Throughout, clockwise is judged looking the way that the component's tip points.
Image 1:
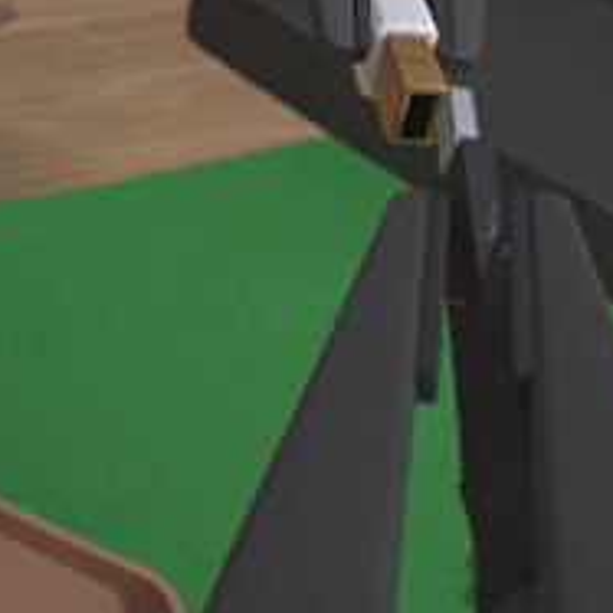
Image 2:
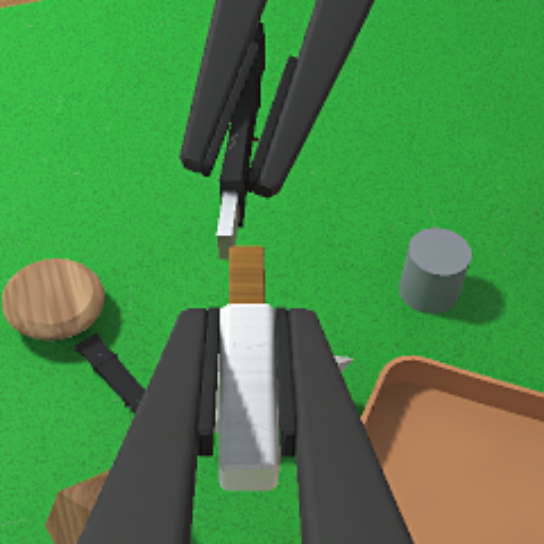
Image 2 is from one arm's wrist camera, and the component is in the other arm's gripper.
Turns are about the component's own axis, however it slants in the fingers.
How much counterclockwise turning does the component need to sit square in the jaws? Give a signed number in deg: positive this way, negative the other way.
18
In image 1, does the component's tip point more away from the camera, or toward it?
Away
